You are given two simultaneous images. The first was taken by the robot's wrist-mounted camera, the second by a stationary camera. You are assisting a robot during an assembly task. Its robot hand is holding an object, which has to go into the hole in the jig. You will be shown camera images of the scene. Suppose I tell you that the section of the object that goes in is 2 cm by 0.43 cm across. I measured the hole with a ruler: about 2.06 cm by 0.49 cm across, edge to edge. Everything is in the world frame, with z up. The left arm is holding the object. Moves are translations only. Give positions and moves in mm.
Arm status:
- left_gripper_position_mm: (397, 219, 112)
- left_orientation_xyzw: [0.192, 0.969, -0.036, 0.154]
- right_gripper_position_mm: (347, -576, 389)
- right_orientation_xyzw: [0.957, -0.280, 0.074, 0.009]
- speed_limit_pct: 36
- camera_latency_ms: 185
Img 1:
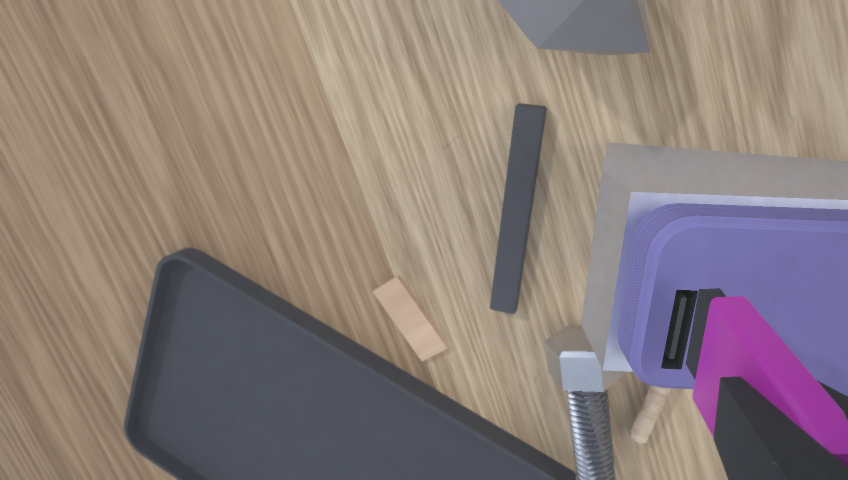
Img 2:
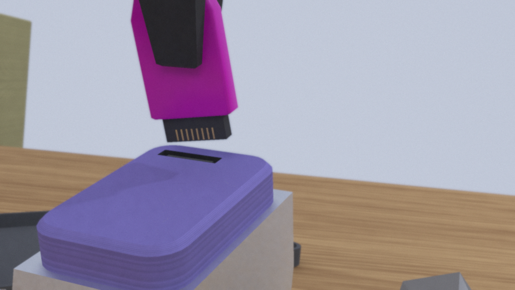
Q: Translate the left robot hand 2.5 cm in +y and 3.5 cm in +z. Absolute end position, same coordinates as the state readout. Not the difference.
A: (397, 244, 147)
